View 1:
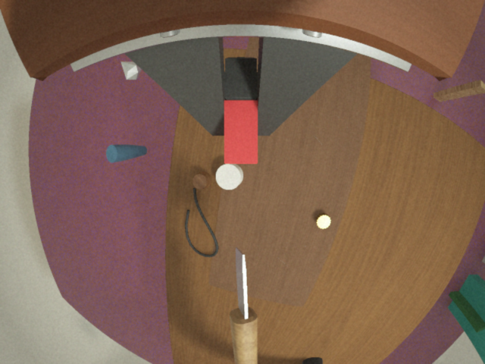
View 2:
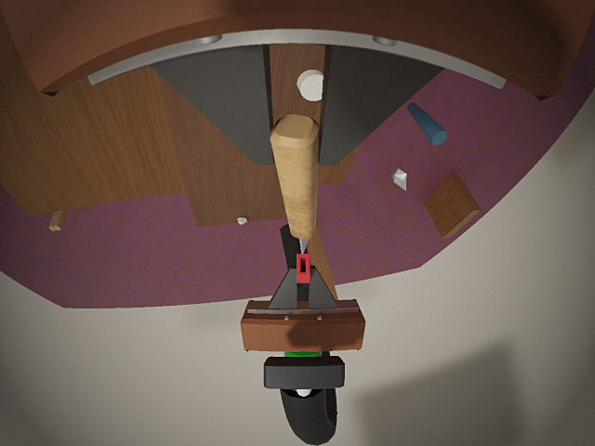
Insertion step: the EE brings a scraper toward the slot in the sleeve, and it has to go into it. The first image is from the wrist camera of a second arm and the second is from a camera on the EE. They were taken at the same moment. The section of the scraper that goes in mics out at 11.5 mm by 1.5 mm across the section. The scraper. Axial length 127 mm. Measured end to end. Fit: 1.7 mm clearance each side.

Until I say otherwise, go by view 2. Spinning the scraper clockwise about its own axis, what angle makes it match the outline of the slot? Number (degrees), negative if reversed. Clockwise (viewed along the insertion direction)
-20
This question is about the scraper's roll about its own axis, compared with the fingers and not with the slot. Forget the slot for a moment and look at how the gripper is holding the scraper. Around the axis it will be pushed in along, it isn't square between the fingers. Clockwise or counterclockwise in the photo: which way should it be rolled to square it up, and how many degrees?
counterclockwise, 19 degrees
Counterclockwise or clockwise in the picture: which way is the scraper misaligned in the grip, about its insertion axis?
clockwise
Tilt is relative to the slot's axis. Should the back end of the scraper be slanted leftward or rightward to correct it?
It should be slanted rightward.
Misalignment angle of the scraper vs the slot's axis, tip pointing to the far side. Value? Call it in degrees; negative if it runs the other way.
+6
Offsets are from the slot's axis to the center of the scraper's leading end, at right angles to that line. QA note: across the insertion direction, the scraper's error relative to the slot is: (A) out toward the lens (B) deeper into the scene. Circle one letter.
A
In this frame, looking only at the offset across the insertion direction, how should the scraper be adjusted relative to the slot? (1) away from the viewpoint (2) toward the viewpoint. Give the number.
1
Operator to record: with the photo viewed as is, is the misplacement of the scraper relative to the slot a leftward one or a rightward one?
Rightward
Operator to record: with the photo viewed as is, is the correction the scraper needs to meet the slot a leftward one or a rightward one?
Leftward
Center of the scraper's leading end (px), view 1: [239, 250]
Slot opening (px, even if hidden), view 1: [240, 162]
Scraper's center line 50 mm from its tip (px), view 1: [243, 323]
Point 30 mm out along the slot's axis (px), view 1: [240, 225]
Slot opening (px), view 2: [303, 264]
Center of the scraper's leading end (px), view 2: [304, 248]
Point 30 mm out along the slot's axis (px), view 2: [303, 252]
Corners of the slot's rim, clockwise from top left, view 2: [300, 257], [305, 257], [305, 271], [300, 271]
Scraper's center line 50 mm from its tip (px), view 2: [302, 223]
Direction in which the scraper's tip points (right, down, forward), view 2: [0.06, 0.36, 0.93]
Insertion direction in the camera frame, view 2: [0.02, 0.46, 0.89]
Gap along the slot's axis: 42.7 mm
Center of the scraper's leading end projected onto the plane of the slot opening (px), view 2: [303, 266]
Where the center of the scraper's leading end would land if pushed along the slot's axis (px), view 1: [239, 162]
